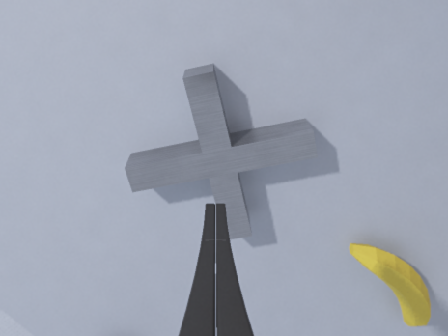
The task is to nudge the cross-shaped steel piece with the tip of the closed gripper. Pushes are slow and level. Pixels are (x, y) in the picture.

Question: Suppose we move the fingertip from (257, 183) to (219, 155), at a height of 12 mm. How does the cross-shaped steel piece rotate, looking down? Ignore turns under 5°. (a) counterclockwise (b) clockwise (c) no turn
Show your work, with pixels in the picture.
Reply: In the picture, it goes mostly left.
The center of mass is at (219, 155).
The push's line passes through the center of mass.
Pushing left, through the center of mass, slides it with almost no turn.
Answer: c
